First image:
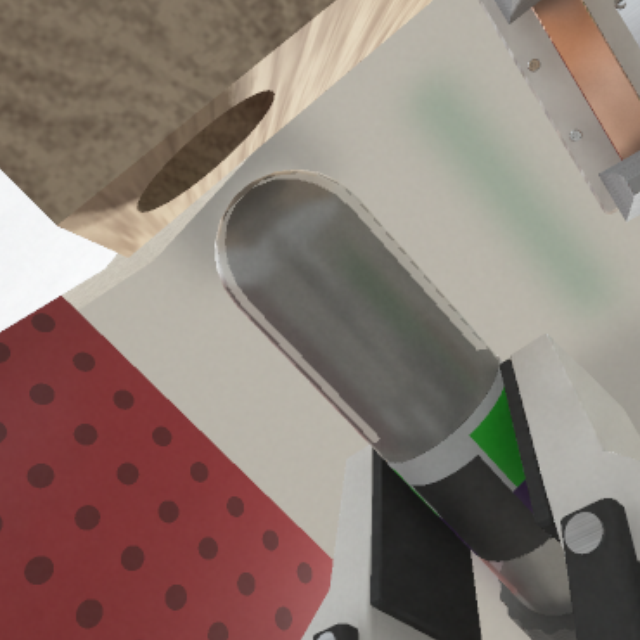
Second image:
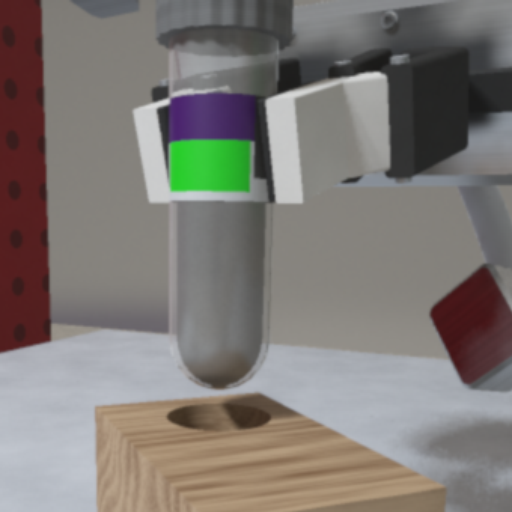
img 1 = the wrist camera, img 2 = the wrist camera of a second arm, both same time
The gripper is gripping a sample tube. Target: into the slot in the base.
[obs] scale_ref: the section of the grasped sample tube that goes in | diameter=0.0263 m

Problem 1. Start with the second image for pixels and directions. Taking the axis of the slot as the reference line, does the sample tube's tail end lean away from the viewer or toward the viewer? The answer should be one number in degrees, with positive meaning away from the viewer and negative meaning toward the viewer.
0
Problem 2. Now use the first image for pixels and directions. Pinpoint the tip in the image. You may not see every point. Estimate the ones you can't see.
[243, 191]
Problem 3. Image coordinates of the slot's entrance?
[208, 152]
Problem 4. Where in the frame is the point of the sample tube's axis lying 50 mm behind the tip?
[445, 411]
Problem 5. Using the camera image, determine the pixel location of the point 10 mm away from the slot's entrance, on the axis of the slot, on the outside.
[252, 201]
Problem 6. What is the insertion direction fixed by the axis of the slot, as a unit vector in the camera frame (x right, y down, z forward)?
[-0.66, -0.73, -0.17]
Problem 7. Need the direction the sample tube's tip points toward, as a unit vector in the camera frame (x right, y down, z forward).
[-0.66, -0.73, -0.17]
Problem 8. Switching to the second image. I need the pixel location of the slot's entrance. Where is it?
[218, 416]
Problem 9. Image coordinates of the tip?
[218, 387]
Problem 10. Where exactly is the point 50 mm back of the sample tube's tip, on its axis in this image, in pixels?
[221, 193]
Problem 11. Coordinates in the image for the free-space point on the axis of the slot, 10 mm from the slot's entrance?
[219, 379]
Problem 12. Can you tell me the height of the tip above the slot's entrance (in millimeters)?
7.8 mm
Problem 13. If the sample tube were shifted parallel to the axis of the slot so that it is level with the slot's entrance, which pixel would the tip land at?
[218, 416]
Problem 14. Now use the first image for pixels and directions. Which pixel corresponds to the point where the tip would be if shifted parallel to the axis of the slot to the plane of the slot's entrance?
[208, 153]
